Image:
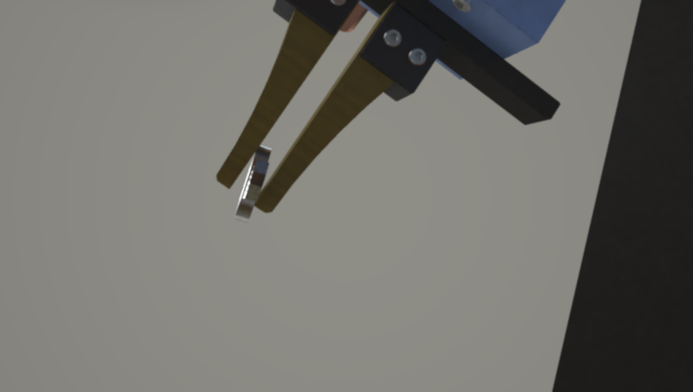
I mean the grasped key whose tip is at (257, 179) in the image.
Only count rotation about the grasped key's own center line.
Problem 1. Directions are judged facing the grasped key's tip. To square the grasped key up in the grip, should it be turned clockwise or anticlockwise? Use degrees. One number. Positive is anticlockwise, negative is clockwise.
-16
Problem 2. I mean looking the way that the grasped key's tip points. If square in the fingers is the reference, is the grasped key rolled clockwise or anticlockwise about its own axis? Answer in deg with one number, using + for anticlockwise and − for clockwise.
-16
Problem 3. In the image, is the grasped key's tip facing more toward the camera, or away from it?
Toward
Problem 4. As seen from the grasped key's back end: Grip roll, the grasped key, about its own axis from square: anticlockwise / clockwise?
Clockwise
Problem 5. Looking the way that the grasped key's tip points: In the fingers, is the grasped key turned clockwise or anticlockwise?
Clockwise
